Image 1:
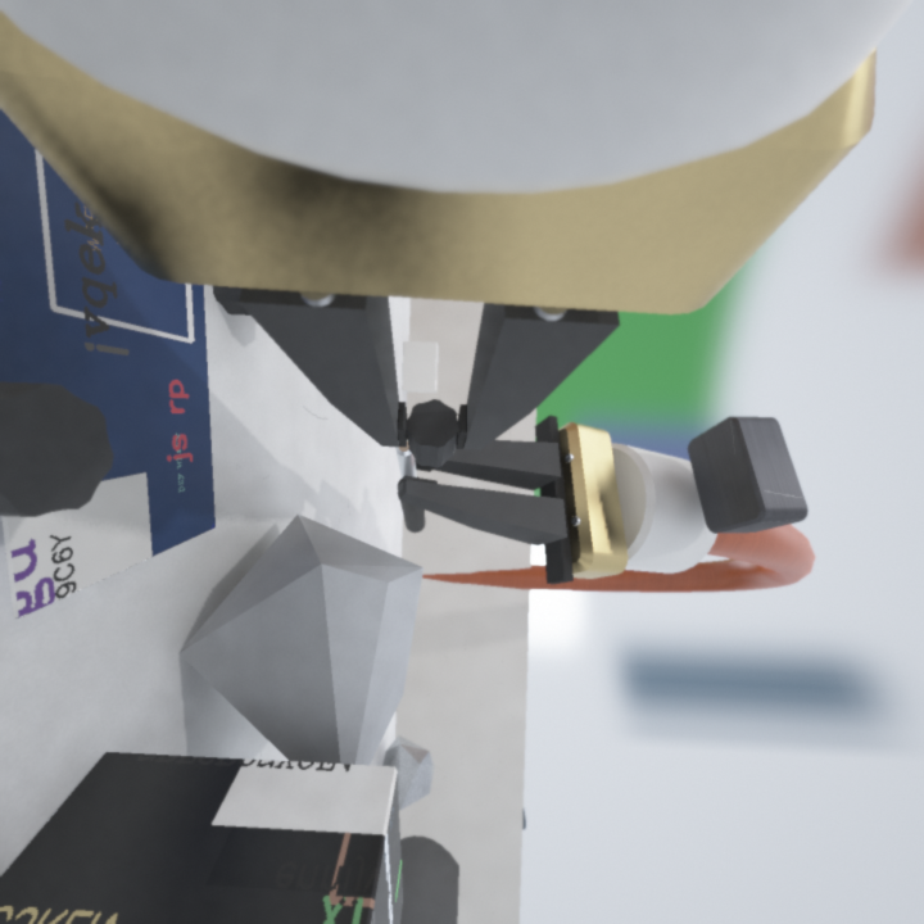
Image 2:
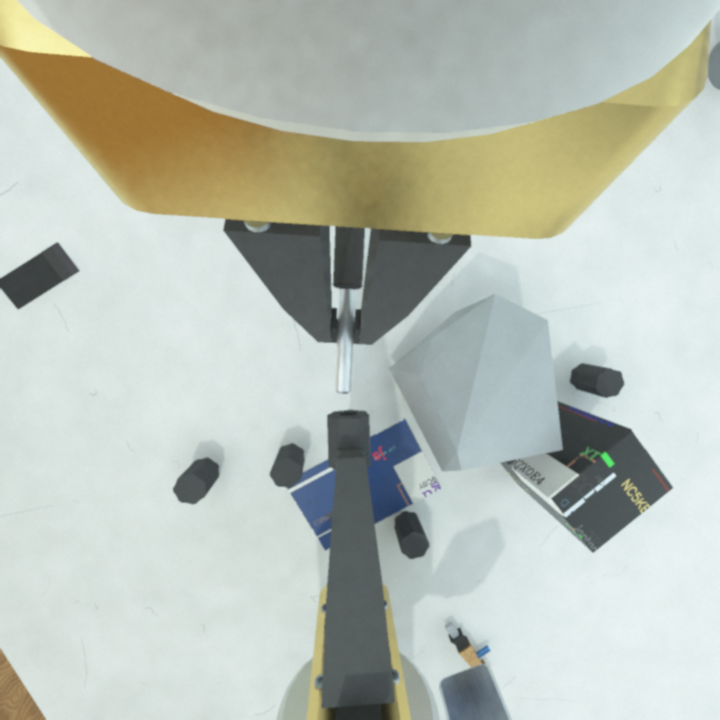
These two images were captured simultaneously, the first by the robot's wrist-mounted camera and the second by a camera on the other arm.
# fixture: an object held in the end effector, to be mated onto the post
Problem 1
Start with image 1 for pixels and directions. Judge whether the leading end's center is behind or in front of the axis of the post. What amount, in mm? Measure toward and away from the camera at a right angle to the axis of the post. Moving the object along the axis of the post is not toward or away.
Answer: 3.9 mm in front
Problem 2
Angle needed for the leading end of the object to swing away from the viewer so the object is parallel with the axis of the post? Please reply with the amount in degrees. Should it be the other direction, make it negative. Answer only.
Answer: -4
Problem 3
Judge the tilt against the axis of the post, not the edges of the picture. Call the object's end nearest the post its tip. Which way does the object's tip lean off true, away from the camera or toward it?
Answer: Away
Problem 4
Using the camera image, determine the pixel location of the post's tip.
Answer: [404, 446]
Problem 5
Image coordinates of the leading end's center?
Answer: [432, 446]
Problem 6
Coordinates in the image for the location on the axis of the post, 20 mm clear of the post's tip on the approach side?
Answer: [401, 422]
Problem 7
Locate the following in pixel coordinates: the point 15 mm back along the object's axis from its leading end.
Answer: [432, 430]
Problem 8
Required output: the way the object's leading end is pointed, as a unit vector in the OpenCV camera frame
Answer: [-0.08, 0.32, 0.94]
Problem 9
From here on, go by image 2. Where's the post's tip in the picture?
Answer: [342, 393]
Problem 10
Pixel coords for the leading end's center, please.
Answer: [348, 413]
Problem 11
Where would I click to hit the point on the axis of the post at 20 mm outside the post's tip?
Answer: [340, 436]
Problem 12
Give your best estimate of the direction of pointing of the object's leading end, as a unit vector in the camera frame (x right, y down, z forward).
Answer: [-0.03, -1.00, -0.04]
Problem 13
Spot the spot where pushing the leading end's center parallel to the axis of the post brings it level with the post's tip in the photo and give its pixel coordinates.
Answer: [349, 397]
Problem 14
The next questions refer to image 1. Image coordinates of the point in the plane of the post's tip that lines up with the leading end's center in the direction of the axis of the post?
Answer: [432, 453]
